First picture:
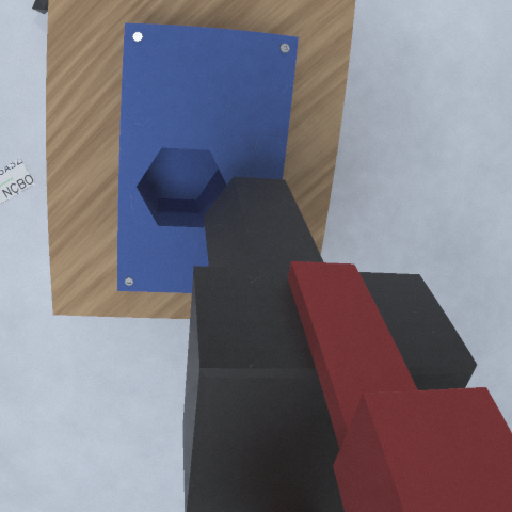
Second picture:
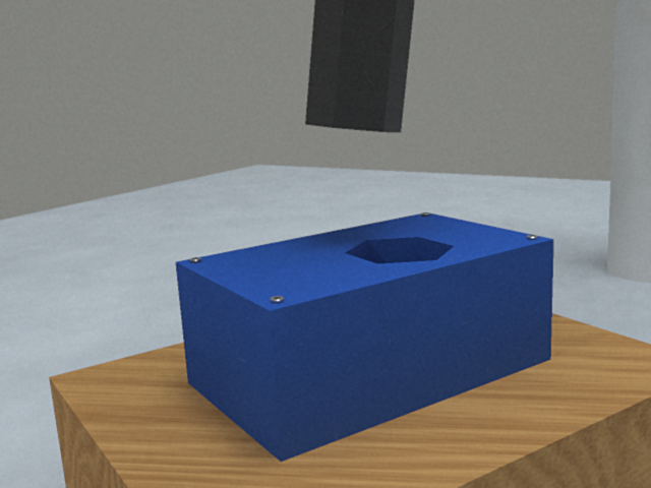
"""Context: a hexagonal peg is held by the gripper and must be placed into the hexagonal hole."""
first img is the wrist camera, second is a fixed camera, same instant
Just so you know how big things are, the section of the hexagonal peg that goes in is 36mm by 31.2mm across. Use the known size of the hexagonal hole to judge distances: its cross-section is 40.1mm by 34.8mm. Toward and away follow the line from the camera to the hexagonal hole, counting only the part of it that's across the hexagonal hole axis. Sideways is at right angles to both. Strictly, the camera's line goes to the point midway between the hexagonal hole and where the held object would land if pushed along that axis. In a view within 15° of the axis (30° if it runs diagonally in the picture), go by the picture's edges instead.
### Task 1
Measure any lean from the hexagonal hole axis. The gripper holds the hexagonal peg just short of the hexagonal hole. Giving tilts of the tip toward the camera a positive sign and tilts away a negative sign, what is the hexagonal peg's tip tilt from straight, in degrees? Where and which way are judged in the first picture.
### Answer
+7°
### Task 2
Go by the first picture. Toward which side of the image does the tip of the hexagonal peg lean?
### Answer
Right
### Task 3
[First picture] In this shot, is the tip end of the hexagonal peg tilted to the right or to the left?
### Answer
It's tilted to the right.
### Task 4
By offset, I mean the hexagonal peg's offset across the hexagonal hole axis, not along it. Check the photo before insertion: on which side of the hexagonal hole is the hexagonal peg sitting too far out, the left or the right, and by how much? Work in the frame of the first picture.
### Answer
The right, 21.8 mm
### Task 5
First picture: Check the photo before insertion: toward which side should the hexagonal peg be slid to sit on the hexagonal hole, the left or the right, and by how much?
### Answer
The left, 21.8 mm
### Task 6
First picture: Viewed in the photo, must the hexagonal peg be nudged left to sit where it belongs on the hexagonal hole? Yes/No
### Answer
Yes
